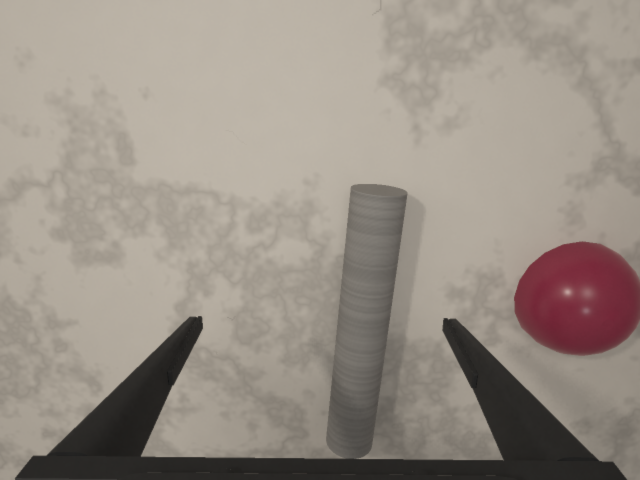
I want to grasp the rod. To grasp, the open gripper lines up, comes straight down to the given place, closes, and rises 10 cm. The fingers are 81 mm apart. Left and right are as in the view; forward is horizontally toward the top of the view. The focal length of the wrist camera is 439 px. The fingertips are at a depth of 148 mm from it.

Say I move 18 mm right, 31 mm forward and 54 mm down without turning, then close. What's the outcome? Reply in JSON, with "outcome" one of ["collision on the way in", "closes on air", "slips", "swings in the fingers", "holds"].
{"outcome": "holds"}

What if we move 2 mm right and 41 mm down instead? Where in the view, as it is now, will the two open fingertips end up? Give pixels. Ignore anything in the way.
[233, 274] and [423, 275]

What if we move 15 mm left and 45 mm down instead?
[195, 271] and [381, 272]

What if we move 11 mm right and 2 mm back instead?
[236, 328] and [475, 330]

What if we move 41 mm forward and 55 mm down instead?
[228, 174] and [418, 175]

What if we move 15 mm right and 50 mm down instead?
[265, 267] and [447, 268]

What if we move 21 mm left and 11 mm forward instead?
[137, 291] and [382, 293]
